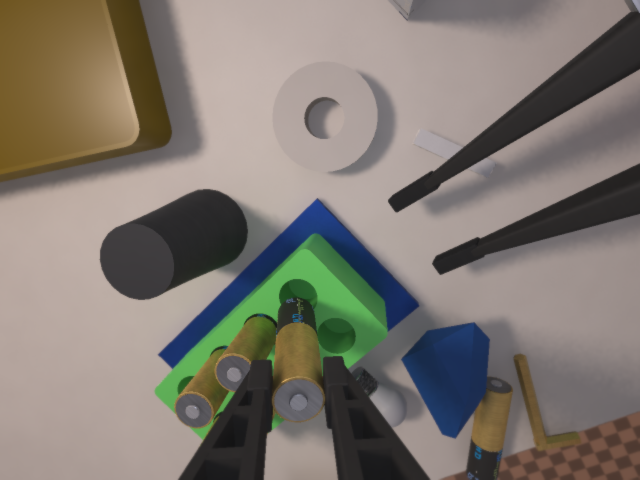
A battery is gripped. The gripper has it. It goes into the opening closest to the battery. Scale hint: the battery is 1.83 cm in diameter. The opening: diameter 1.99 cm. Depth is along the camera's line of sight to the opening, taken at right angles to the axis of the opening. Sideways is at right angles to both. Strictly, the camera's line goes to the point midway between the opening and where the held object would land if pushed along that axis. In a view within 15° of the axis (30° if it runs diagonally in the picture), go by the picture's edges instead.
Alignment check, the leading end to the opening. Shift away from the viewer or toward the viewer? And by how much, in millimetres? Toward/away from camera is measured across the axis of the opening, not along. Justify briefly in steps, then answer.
Leading end at (296, 314), opening at (298, 297)
Gap along the axis ≈ 4.7 mm
Pushed straight in, it lands at (297, 310)
Its miss has a component of 11.6 px away from the viewer
Scale that way ≈ 1.82 px/mm
Offset = 11.6 / 1.82 = 6.4 mm
Answer: 6.4 mm toward
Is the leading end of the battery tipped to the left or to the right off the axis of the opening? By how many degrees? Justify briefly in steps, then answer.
Leading end at (296, 314)
50 mm back along its center line: (297, 374)
If it were straight, that would be at (271, 366)
The difference has a component of 27.0 px to the right
At about 2.67 px/mm, that's 27.0 / 2.67 = 10.1 mm
Its tail end leans asin(10.1 / 50) = 12° that way, so its leading end points to the left
Answer: 12 degrees left
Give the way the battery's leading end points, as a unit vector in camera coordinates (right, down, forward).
[-0.07, -0.27, 0.96]
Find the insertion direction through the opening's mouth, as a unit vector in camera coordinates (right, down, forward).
[0.13, -0.21, 0.97]
